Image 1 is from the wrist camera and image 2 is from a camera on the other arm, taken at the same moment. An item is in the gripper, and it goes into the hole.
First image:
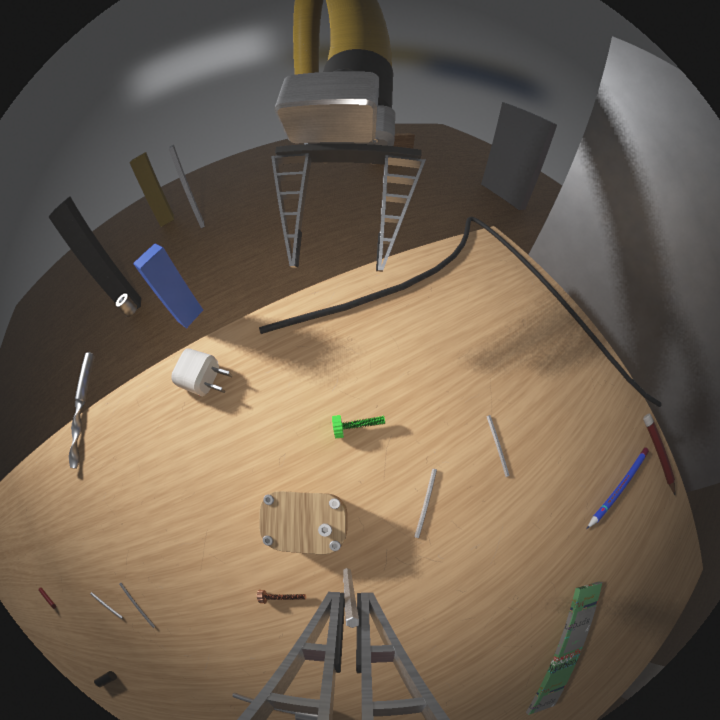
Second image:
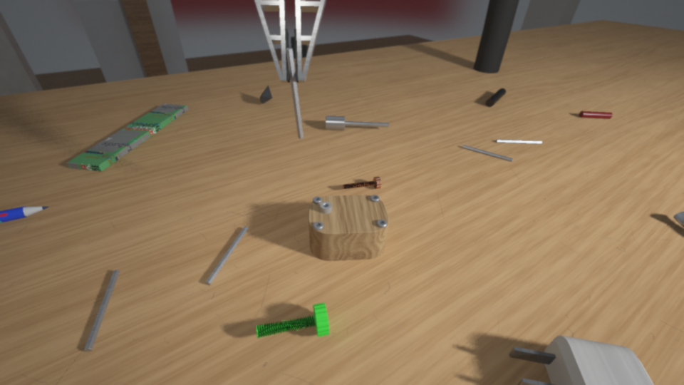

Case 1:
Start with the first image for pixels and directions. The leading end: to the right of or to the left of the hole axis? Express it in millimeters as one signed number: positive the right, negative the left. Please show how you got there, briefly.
Leading end at [347, 571], hole at [324, 530]
Gap along the axis ≈ 38.5 mm
Pushed straight in, it lands at [350, 551]
Its miss has a component of 26.0 px to the right
Scale that way ≈ 1.98 px/mm
Offset = 26.0 / 1.98 = 13.1 mm
Answer: +13.1

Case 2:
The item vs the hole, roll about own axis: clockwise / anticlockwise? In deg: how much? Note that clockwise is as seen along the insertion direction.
Hard to tell from this view: probably between 34 deg clockwise and 6 deg anticlockwise. A closer look or another angle would help.

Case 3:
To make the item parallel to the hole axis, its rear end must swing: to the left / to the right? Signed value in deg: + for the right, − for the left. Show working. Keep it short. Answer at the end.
Leading end at [347, 571]
30 mm back along its center line: [350, 600]
If it were straight, that would be at [341, 600]
The difference has a component of 8.0 px to the right
At about 3.8 px/mm, that's 8.0 / 3.8 = 2.1 mm
Its rear end leans asin(2.1 / 30) = 4° that way, so its leading end points to the left
Answer: -4

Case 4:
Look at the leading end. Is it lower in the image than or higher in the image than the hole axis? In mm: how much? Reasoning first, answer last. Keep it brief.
Leading end at [347, 571], hole at [324, 530]
Gap along the axis ≈ 38.5 mm
Pushed straight in, it lands at [350, 551]
Its miss has a component of 20.0 px toward the bottom of the picture
Scale that way ≈ 1.82 px/mm
Offset = 20.0 / 1.82 = 11.0 mm
Answer: 11.0 mm lower
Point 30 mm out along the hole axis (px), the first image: [315, 539]
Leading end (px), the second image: [300, 137]
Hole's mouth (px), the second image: [325, 205]
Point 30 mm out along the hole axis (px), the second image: [325, 161]
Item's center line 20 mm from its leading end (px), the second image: [296, 101]
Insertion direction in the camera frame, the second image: [-0.03, 0.80, 0.60]
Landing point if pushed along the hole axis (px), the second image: [304, 194]
